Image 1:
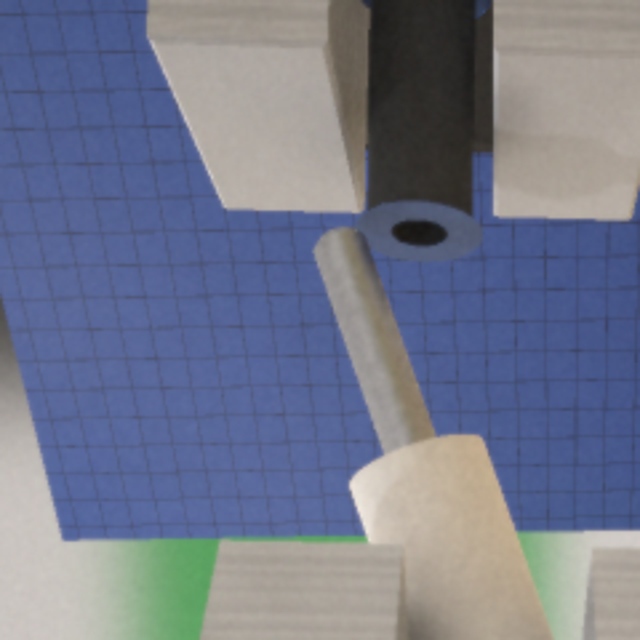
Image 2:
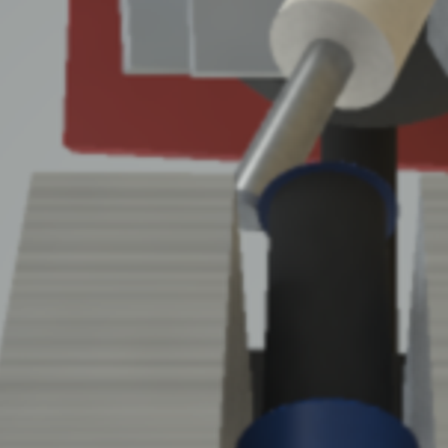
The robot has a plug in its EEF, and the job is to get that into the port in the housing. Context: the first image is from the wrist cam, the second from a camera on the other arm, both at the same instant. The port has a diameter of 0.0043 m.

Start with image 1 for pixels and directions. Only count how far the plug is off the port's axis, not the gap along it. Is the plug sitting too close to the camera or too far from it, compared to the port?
Too close

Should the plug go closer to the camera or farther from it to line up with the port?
Farther

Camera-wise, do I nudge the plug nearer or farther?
farther

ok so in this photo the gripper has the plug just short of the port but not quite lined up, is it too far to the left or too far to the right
too far to the left

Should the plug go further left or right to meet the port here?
right

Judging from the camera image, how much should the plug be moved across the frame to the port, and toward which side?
6.1 mm toward the right

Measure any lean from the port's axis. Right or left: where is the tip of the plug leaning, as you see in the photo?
left

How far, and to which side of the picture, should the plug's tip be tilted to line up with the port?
20° to the right
